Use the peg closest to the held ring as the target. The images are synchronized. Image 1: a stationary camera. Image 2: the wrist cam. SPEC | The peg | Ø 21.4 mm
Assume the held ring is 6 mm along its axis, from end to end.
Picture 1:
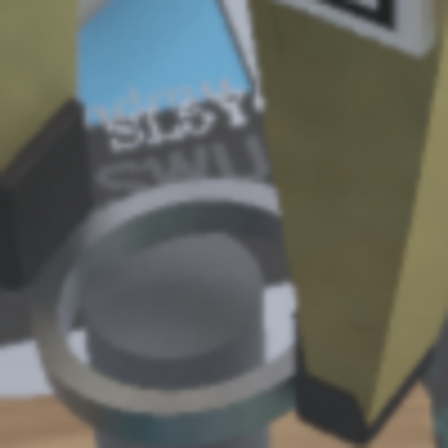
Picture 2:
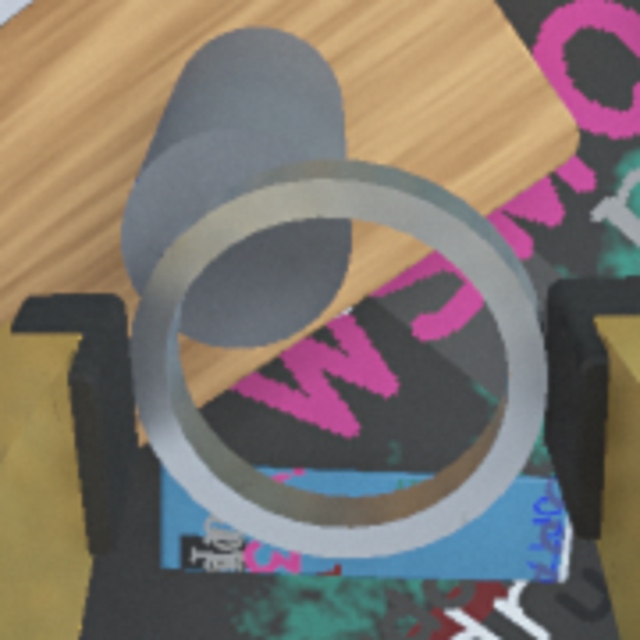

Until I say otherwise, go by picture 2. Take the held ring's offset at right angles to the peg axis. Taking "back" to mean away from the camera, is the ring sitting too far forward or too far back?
too far back

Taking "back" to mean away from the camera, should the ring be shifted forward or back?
forward

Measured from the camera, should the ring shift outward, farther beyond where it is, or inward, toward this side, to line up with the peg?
Inward

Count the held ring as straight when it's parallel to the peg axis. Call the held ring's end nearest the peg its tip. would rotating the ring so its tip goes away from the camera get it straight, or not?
yes

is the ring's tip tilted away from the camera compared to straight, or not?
no

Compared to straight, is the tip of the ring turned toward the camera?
Yes

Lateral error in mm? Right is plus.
10 mm

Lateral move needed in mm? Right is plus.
-10 mm

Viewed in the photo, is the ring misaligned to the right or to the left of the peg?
Right

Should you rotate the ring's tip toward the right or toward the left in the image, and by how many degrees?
Toward the left, 7°

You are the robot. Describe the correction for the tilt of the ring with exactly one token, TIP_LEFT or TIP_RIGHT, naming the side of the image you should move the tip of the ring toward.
TIP_LEFT
